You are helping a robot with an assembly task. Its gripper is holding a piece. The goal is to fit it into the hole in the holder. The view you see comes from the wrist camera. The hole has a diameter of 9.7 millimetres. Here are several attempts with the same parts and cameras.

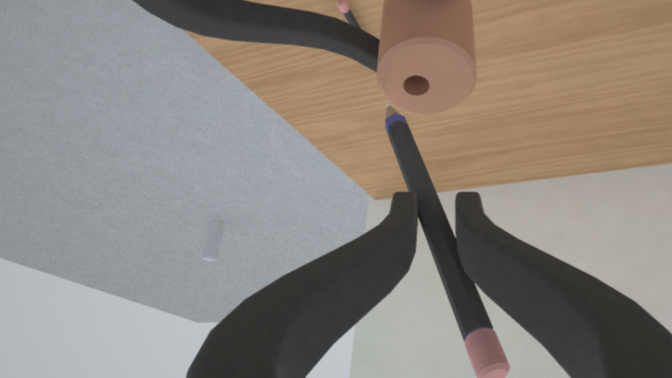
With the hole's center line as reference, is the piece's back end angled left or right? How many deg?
right, 15.1 degrees
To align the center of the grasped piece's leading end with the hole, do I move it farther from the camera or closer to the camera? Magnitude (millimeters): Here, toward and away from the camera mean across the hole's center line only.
closer, 4.8 mm
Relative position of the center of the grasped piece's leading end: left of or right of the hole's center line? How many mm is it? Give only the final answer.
left, 10.1 mm
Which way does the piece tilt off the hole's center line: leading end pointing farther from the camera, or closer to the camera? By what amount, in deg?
farther, 10.1 degrees
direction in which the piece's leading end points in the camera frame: [-0.25, -0.65, 0.71]

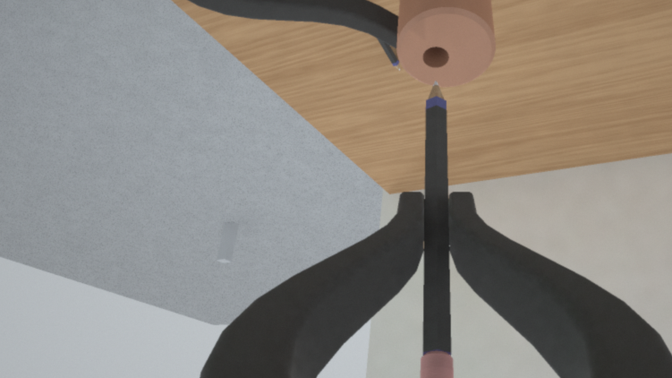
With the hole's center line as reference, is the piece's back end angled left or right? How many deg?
0.0 degrees
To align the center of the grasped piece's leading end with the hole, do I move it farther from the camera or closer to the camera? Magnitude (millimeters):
0.0 mm
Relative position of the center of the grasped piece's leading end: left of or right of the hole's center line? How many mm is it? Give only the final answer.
0.0 mm
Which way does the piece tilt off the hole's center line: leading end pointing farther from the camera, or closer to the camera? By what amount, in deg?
0.0 degrees
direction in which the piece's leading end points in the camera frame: [0.02, -0.78, 0.62]

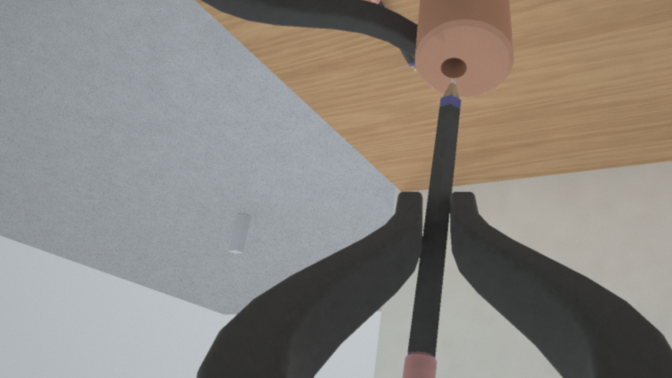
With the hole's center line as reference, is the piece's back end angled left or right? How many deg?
left, 3.8 degrees
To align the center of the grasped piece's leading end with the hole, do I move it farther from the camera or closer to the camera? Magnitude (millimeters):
farther, 4.8 mm
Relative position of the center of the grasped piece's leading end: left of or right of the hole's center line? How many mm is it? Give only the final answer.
left, 0.1 mm
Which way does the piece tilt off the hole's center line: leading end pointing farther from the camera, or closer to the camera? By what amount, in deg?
closer, 0.8 degrees
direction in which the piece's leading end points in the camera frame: [0.11, -0.79, 0.60]

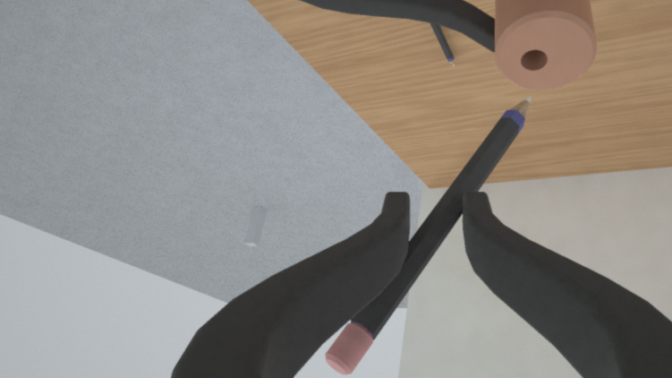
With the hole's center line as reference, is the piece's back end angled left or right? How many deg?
left, 26.2 degrees
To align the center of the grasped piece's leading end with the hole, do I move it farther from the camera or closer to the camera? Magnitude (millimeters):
farther, 0.5 mm
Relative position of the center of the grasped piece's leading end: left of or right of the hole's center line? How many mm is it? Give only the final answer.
left, 2.3 mm
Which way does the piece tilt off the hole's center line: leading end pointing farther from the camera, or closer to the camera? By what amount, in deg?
farther, 6.3 degrees
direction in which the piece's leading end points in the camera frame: [0.52, -0.67, 0.53]

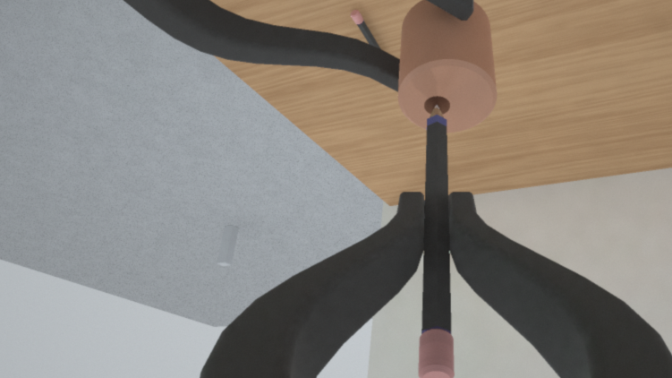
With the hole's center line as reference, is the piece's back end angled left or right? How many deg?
left, 0.2 degrees
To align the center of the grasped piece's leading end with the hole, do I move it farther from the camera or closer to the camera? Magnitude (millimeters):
farther, 0.1 mm
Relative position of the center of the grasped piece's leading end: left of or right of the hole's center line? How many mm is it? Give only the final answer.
left, 0.2 mm
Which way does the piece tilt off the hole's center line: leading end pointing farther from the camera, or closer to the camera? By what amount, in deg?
farther, 11.4 degrees
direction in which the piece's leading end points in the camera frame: [0.02, -0.65, 0.76]

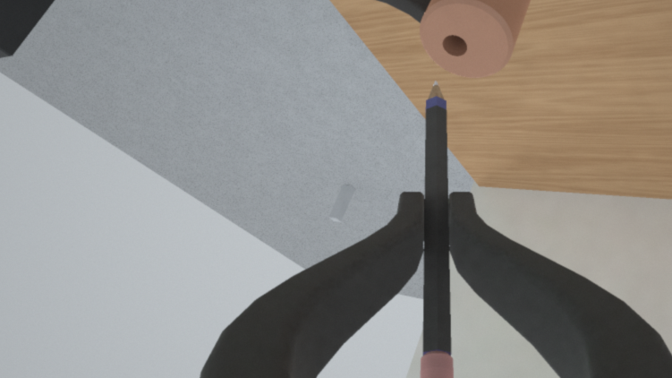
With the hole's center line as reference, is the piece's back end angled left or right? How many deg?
right, 16.1 degrees
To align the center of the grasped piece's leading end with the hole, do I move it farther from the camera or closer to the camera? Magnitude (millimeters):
farther, 1.1 mm
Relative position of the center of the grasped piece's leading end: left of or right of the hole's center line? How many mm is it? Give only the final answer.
left, 1.0 mm
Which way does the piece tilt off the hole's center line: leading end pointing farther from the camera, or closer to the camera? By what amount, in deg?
farther, 6.1 degrees
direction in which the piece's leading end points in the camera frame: [0.02, -0.78, 0.62]

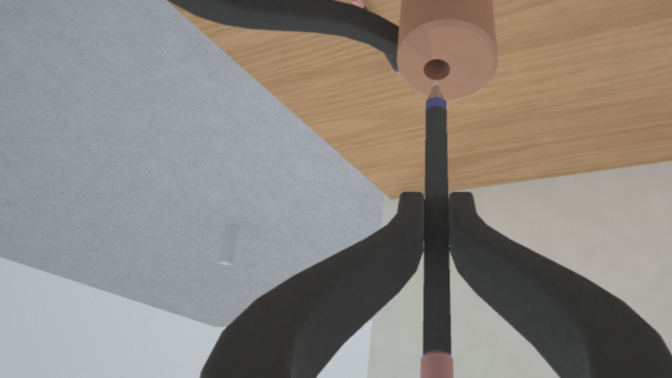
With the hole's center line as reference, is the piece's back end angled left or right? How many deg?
right, 0.4 degrees
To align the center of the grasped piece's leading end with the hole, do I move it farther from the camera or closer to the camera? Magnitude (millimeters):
closer, 0.1 mm
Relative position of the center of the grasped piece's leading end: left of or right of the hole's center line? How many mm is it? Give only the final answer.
left, 0.3 mm
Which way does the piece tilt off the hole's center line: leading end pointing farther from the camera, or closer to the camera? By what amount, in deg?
closer, 0.2 degrees
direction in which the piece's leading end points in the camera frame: [0.02, -0.78, 0.62]

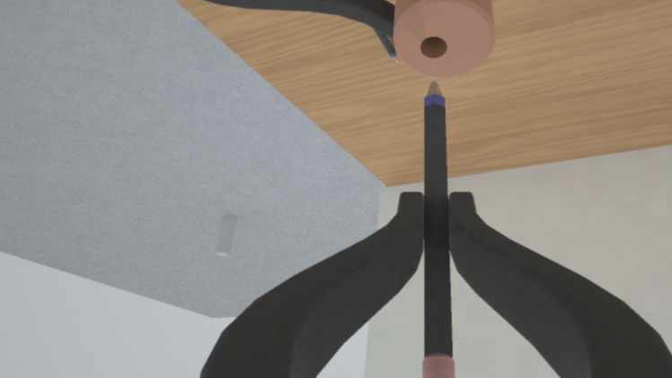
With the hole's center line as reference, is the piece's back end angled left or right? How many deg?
right, 0.4 degrees
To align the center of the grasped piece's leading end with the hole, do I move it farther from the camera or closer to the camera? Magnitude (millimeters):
closer, 4.3 mm
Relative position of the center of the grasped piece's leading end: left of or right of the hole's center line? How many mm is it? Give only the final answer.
right, 0.1 mm
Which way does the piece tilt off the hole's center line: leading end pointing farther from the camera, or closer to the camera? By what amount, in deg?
closer, 1.1 degrees
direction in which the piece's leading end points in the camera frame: [0.01, -0.80, 0.59]
